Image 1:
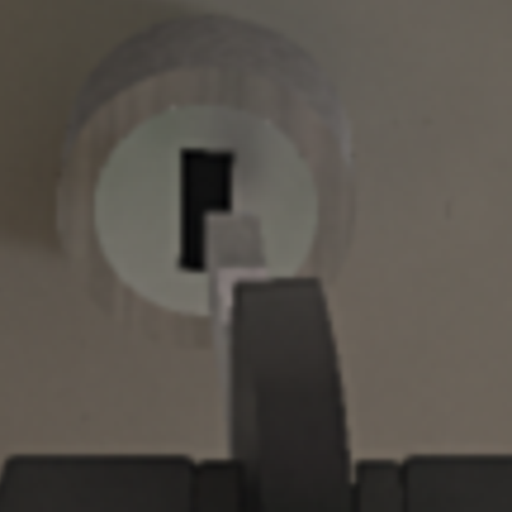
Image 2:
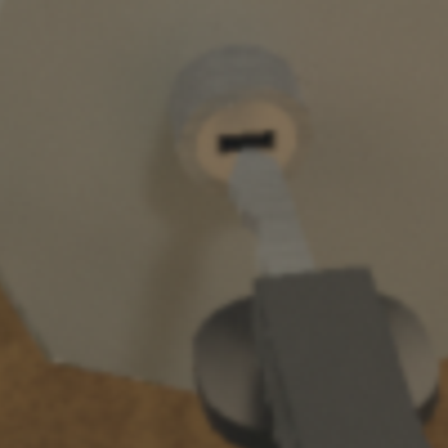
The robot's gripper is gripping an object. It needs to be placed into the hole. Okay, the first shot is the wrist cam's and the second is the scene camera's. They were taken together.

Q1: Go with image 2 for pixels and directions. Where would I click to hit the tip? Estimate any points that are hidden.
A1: (245, 159)
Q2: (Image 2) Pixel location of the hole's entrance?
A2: (246, 142)
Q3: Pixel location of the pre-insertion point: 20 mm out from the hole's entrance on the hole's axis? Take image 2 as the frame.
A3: (273, 234)
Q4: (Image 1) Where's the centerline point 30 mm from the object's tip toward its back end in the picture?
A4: (264, 456)
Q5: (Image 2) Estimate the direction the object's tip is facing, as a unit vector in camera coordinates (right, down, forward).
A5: [-0.10, -0.48, 0.87]
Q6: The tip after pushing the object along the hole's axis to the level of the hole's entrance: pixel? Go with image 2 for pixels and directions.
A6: (238, 134)
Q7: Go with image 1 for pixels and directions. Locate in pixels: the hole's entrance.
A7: (206, 210)
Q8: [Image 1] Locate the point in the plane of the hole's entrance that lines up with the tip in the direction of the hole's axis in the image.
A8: (229, 194)
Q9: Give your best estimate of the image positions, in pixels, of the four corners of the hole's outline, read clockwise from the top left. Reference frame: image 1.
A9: (181, 148), (233, 149), (230, 272), (178, 271)
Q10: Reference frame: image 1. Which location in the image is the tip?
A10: (229, 229)
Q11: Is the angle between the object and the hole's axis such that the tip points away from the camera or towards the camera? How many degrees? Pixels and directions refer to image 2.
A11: Away, 4°
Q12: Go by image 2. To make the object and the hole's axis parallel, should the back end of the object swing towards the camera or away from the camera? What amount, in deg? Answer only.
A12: Away, 4°
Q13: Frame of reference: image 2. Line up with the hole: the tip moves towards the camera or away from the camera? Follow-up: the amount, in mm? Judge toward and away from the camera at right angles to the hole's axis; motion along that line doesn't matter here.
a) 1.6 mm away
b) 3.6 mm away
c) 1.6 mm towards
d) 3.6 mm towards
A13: a
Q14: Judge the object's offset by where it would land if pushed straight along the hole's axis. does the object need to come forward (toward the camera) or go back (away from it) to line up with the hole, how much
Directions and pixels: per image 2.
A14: back, 1.6 mm
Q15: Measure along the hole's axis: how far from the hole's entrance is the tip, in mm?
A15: 5.6 mm
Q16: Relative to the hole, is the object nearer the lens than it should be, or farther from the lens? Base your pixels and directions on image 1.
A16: Nearer
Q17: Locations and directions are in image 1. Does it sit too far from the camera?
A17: No.
